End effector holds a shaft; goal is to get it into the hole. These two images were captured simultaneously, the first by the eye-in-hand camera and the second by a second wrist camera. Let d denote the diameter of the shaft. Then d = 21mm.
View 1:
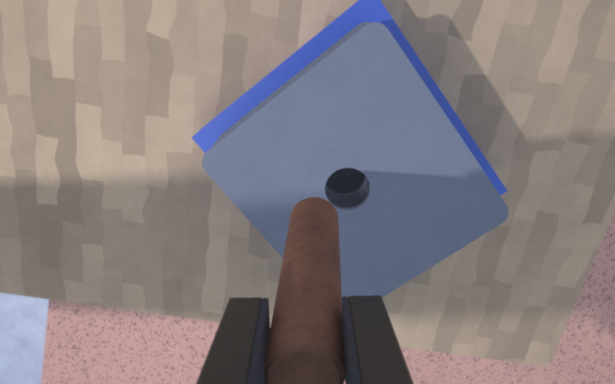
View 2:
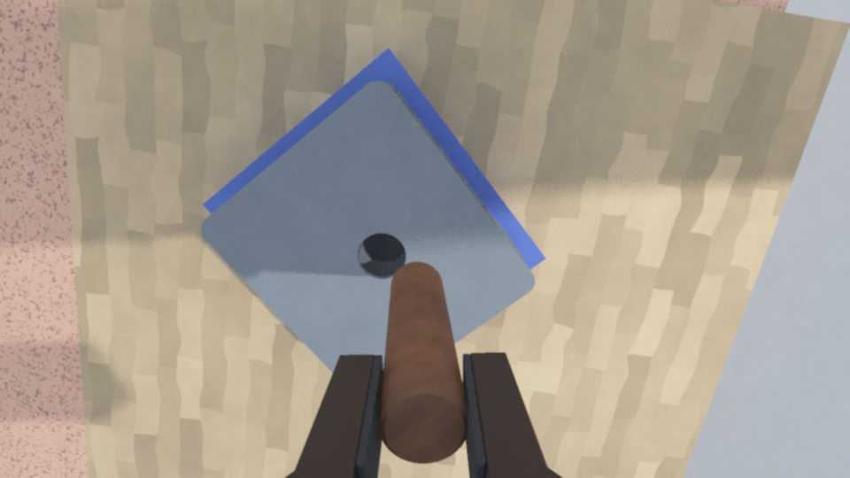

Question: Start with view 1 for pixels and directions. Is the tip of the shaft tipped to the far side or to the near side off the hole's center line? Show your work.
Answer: Tip at (314, 217)
50 mm back along its center line: (310, 282)
If it were straight, that would be at (313, 278)
The difference has a component of 4.3 px to the far side
At about 2.58 px/mm, that's 4.3 / 2.58 = 1.7 mm
Its back end leans asin(1.7 / 50) = 2° that way, so its tip points to the near side
Answer: near side
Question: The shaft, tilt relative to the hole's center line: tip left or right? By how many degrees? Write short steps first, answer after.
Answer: Tip at (314, 217)
50 mm back along its center line: (310, 282)
If it were straight, that would be at (313, 278)
The difference has a component of 3.6 px left
At about 2.96 px/mm, that's 3.6 / 2.96 = 1.2 mm
Its back end leans asin(1.2 / 50) = 1° that way, so its tip points right
Answer: 1° right
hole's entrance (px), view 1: (347, 189)
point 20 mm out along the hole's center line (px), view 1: (350, 204)
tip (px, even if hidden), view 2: (416, 285)
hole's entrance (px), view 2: (381, 256)
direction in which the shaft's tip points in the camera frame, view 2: [-0.03, -0.26, 0.96]
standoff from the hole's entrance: 36.0 mm
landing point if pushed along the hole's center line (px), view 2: (416, 255)
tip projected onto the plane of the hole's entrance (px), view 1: (314, 189)
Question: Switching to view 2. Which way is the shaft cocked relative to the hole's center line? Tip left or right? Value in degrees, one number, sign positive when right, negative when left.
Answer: -1
